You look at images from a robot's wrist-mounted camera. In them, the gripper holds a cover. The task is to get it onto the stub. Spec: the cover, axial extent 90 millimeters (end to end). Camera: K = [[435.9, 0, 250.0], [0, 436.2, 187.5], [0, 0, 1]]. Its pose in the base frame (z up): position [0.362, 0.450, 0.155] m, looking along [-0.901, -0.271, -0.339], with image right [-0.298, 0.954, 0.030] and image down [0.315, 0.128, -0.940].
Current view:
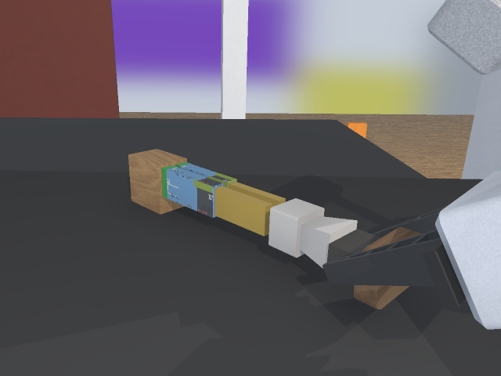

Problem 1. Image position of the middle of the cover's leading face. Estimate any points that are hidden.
(282, 221)

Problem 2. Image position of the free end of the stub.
(275, 217)

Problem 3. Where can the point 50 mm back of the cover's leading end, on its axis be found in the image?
(343, 245)

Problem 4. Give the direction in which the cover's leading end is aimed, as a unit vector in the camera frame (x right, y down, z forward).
[-0.71, -0.26, 0.66]

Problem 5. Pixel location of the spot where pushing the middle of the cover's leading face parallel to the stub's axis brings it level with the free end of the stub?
(273, 217)

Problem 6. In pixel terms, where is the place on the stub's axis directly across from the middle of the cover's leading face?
(284, 220)

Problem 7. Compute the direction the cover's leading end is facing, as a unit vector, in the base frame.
[-0.46, -0.89, 0.00]

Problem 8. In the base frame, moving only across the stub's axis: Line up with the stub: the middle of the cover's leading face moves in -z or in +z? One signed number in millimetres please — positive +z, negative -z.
0

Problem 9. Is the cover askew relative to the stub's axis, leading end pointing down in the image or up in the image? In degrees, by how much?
up, 1 degree

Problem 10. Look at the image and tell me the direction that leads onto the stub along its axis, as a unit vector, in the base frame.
[-0.42, -0.91, 0.00]

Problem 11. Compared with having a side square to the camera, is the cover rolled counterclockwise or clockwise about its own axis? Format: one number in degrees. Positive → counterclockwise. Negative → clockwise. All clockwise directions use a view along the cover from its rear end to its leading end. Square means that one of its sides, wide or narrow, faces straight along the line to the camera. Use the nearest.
30

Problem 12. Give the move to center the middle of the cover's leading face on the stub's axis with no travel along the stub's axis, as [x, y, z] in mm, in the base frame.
[-1.7, 0.8, 0.0]

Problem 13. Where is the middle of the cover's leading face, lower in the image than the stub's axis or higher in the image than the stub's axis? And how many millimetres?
lower, 1 mm

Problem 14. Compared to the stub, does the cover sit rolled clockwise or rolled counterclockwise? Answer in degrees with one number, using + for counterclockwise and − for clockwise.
0

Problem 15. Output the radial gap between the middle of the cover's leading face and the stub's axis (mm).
2 mm
